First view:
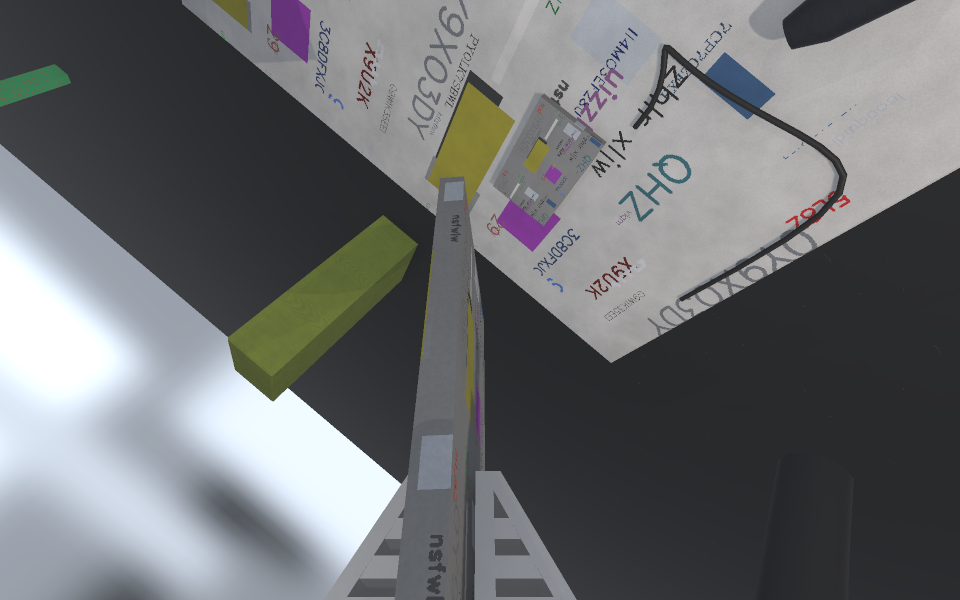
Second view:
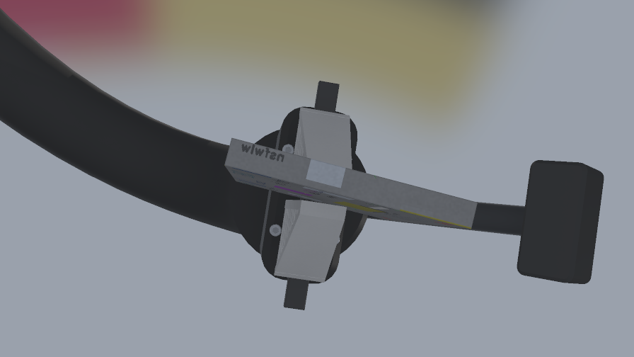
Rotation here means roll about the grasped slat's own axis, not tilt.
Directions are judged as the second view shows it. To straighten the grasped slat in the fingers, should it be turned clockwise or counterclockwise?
counterclockwise
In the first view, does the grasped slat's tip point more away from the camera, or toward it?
away
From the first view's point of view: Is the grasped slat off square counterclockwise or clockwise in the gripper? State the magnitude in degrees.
counterclockwise, 5°
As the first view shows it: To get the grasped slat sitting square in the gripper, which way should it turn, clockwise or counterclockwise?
clockwise
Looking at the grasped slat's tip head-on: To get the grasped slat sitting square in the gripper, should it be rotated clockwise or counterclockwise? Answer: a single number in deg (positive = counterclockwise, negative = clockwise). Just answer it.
+5
